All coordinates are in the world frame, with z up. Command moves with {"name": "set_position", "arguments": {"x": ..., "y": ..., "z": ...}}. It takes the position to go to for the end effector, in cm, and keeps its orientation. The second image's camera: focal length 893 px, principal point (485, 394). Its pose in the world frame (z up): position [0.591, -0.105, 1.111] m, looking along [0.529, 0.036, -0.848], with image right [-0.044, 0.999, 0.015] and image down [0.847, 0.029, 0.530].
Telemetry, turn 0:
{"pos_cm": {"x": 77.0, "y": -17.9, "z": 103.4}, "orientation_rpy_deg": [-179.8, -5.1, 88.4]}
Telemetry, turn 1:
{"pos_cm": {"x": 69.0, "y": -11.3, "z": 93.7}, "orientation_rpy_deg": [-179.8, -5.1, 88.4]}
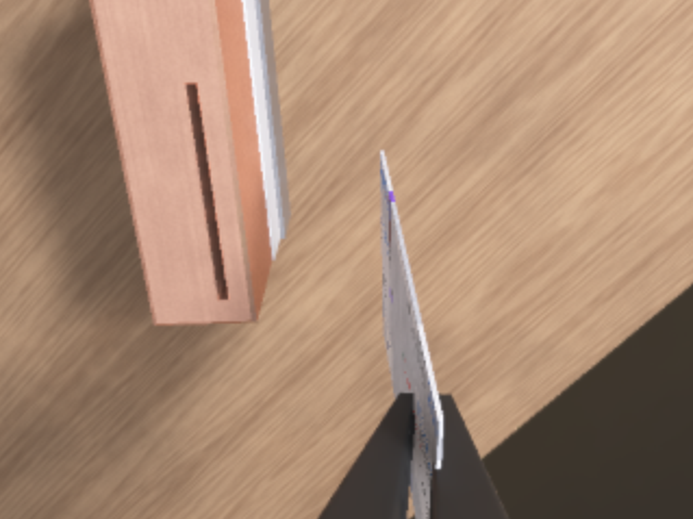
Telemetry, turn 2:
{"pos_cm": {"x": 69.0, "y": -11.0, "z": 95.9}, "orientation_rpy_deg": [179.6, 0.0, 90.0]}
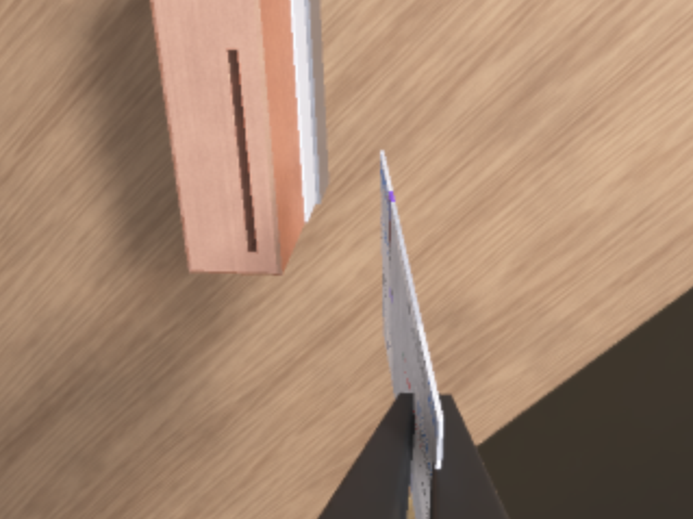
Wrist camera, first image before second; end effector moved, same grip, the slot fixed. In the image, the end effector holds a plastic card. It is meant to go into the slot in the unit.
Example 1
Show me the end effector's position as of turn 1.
{"x": 69.0, "y": -11.3, "z": 93.7}

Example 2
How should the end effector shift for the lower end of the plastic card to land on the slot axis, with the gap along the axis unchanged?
{"name": "set_position", "arguments": {"x": 67.9, "y": -15.1, "z": 95.9}}

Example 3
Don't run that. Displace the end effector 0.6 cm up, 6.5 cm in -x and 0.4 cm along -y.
{"name": "set_position", "arguments": {"x": 62.5, "y": -11.4, "z": 96.5}}
